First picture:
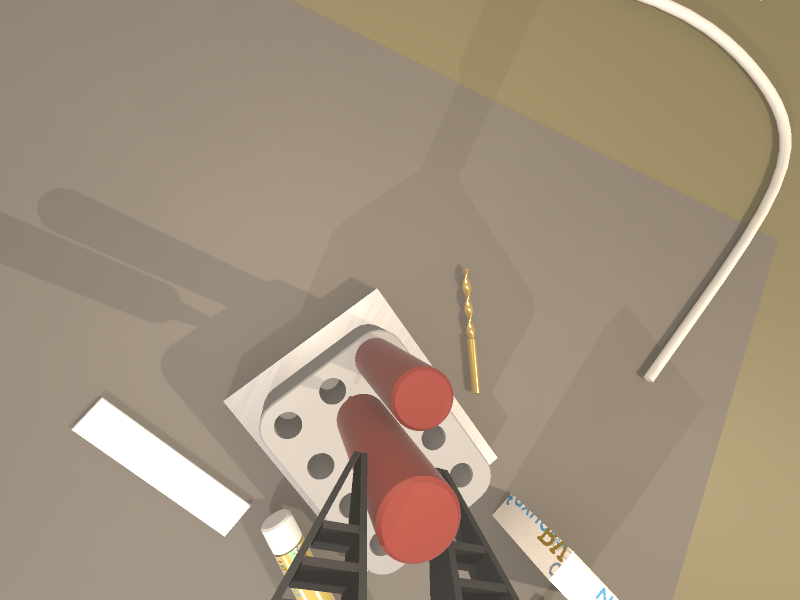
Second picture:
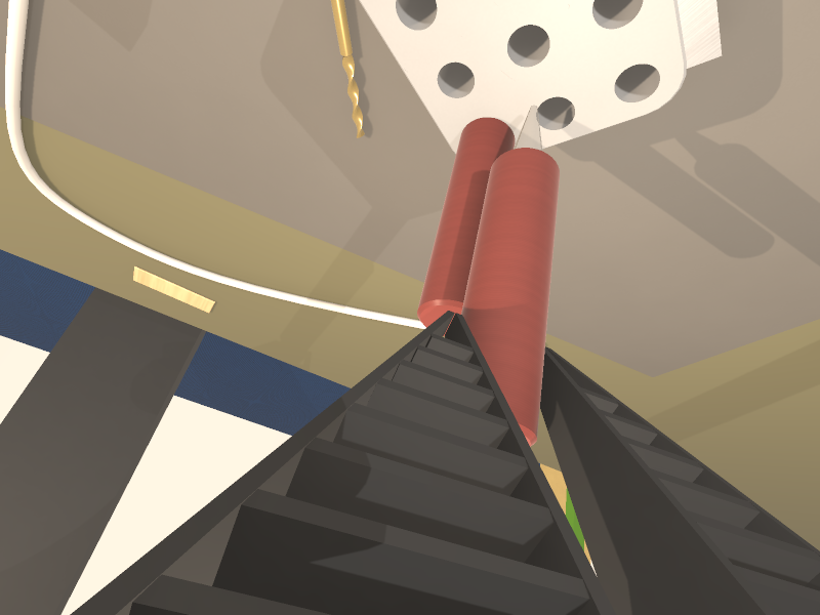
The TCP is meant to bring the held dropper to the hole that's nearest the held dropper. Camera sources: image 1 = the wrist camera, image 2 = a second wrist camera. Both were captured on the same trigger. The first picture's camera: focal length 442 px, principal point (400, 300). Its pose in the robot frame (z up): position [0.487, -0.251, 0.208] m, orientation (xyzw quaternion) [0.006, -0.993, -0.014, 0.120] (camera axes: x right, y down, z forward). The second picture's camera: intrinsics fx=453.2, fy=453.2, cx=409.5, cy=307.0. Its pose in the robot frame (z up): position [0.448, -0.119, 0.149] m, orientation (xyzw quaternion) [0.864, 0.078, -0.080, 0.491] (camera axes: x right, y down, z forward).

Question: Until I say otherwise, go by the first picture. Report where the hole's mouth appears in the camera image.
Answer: (332, 391)
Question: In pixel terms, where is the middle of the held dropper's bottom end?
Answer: (350, 398)
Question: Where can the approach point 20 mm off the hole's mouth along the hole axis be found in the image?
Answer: (337, 403)
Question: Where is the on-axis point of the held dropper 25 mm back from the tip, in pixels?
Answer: (359, 415)
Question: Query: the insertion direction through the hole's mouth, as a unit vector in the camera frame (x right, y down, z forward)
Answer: [-0.24, -0.03, 0.97]
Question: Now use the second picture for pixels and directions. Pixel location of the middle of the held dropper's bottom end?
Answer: (533, 108)
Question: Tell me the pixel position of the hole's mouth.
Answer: (555, 114)
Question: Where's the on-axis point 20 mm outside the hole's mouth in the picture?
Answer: (551, 157)
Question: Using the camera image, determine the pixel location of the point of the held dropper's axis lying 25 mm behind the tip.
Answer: (525, 163)
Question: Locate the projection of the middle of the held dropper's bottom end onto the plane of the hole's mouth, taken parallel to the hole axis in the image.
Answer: (534, 102)
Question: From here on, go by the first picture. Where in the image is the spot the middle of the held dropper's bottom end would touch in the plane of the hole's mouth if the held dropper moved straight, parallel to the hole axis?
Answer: (349, 396)
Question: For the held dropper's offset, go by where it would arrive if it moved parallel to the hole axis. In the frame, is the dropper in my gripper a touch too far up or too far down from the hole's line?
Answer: down
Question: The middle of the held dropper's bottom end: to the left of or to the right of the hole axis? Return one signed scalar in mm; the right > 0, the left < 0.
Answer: 7
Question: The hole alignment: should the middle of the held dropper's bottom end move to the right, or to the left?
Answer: Left
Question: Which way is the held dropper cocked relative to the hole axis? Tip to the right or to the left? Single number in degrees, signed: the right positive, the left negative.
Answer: -1
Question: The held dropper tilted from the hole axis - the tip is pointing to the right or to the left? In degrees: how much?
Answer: 1° left
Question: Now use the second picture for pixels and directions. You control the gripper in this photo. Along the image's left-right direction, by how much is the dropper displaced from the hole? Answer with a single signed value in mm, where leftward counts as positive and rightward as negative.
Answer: +6 mm
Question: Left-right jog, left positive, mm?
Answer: -6 mm
